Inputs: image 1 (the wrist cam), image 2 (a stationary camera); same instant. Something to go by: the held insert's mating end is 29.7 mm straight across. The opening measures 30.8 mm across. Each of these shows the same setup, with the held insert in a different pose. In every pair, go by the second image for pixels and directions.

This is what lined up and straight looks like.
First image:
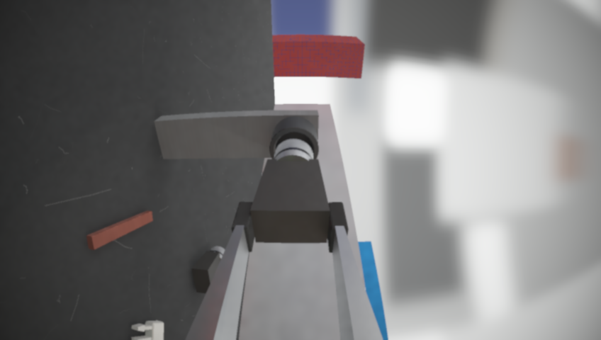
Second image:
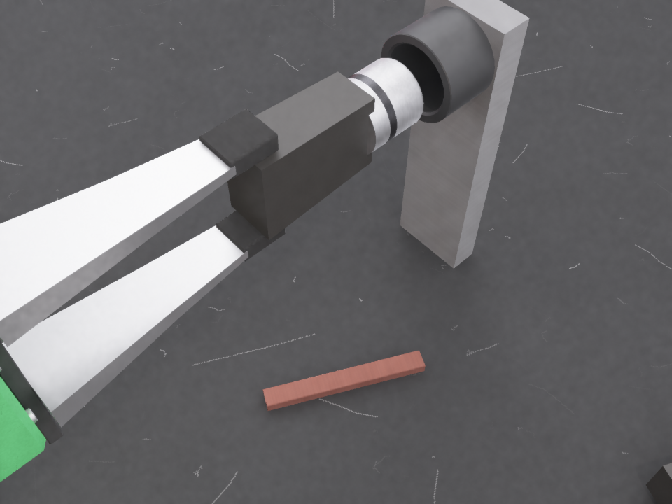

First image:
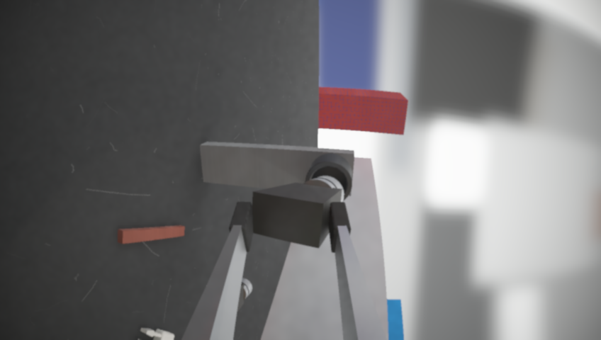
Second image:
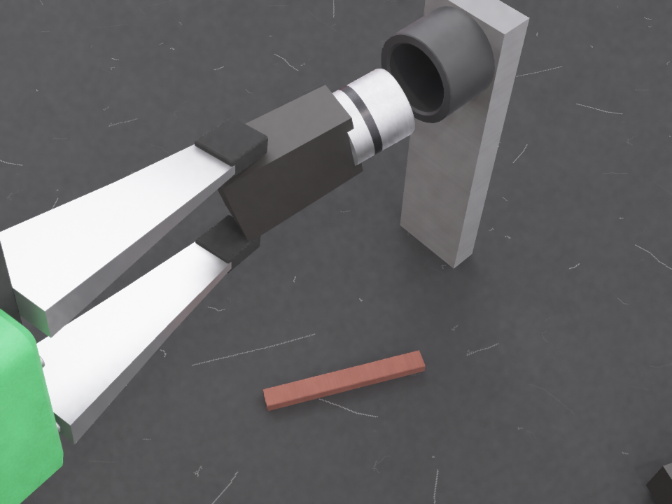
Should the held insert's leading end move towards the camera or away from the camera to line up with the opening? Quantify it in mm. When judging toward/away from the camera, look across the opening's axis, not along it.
away, 1 mm
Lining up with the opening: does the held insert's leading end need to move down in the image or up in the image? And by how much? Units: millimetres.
up, 3 mm
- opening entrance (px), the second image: [414, 79]
